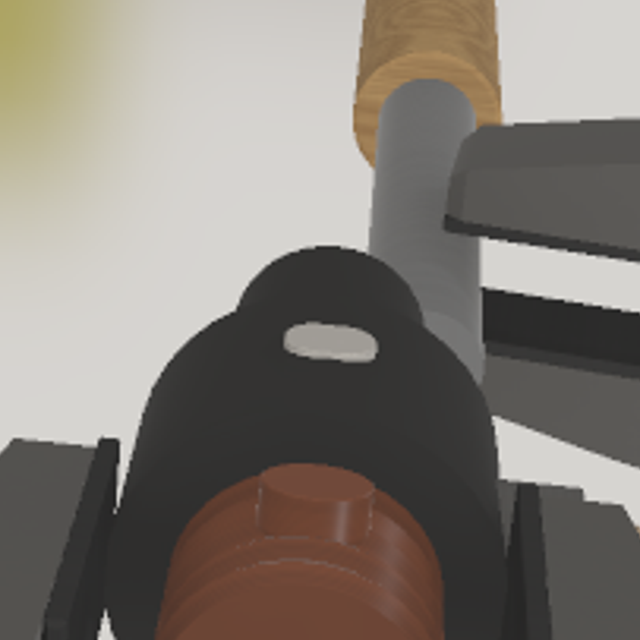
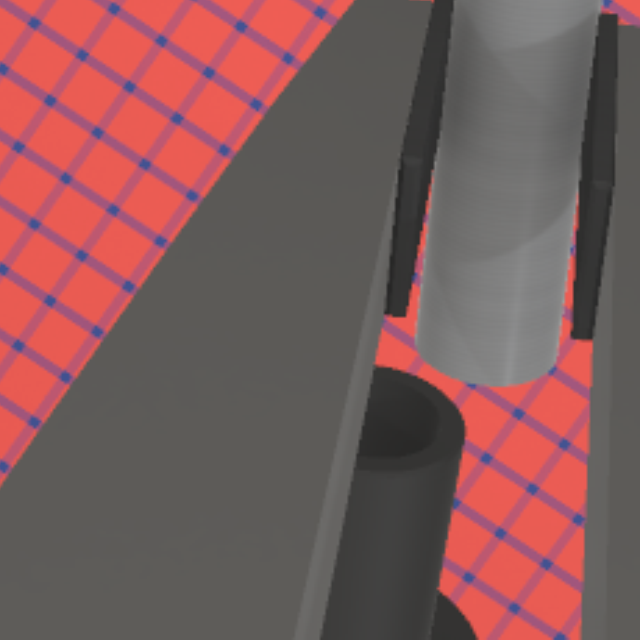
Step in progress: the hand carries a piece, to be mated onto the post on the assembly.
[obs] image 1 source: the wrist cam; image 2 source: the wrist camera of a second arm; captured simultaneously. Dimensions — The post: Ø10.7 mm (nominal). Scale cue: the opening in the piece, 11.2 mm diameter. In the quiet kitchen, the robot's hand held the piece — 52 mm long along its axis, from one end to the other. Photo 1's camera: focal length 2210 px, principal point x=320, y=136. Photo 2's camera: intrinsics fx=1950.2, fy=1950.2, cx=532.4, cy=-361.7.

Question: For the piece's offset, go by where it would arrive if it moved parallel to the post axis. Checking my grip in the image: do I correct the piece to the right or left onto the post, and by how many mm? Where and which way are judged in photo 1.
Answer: Right, 7.7 mm

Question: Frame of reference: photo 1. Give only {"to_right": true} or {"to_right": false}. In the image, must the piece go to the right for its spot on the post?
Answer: {"to_right": true}

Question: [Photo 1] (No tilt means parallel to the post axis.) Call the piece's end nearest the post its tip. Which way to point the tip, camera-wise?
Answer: Toward the camera.

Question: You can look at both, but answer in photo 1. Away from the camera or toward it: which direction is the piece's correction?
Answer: Away from the camera.
